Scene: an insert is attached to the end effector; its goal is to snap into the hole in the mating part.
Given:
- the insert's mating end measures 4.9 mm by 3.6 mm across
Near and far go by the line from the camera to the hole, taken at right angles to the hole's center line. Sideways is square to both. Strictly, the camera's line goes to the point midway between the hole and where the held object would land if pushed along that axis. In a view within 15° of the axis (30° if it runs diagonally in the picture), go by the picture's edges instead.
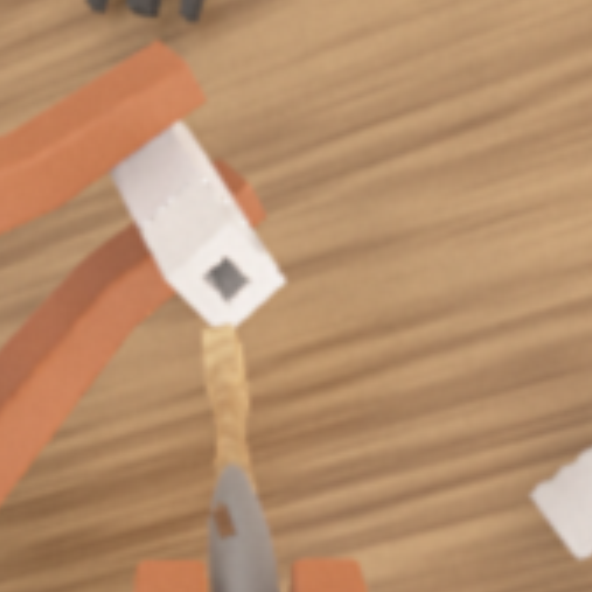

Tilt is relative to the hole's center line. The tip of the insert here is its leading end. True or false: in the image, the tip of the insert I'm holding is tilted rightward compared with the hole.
True

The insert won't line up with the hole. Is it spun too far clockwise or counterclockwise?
It's spun 23° too far clockwise.

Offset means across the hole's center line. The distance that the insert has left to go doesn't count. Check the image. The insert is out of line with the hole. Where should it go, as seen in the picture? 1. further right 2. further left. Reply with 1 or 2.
1

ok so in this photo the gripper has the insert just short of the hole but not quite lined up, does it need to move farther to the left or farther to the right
farther to the right

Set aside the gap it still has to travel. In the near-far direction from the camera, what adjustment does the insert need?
Move it nearer the camera.

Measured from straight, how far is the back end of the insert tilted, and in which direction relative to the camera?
11°, toward the camera

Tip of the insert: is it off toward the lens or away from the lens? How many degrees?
Away from the lens, 11°

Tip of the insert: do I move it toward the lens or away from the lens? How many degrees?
Toward the lens, 11°
